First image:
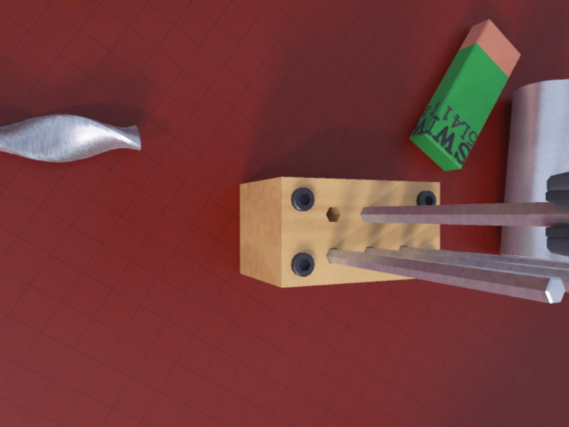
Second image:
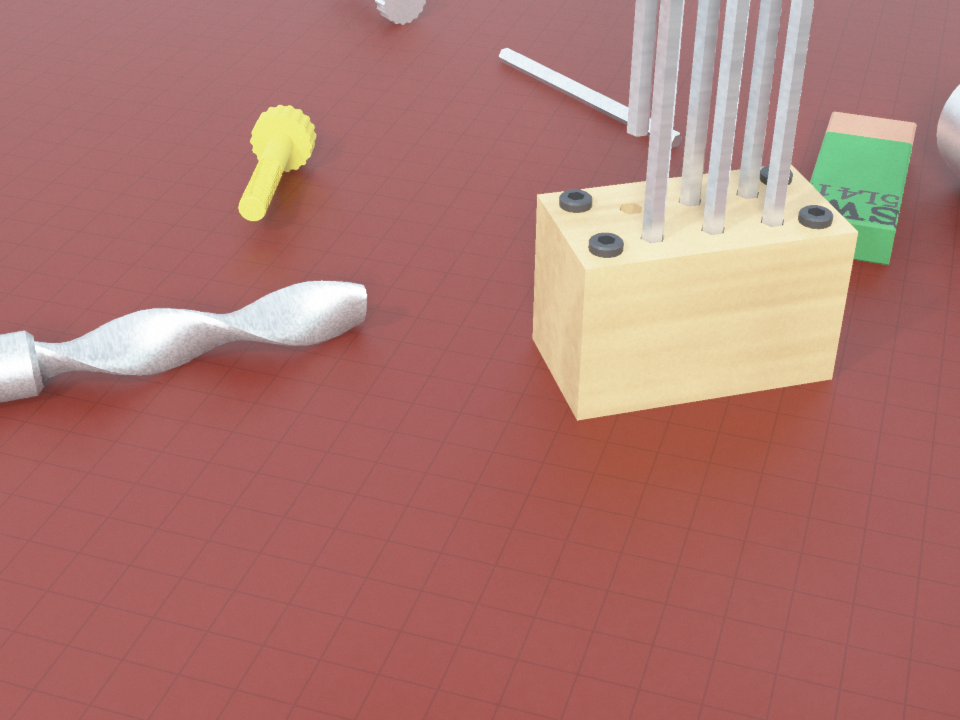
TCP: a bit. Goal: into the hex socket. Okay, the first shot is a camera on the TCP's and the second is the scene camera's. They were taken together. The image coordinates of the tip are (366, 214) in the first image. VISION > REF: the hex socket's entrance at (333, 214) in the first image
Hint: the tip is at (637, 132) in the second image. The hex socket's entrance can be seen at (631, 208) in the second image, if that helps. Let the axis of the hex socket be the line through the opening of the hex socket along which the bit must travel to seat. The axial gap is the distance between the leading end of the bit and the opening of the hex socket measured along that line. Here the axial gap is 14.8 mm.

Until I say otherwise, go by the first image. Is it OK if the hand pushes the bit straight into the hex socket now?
Yes. It's lined up and straight, so push it straight in.
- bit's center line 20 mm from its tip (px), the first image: (425, 214)
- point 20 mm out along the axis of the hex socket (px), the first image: (379, 214)
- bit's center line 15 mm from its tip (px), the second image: (643, 50)
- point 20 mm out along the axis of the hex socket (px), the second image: (638, 104)
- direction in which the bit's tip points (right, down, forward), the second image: [0.00, 0.82, 0.57]
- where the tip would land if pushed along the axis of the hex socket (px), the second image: (632, 208)
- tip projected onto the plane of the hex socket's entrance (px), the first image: (333, 214)
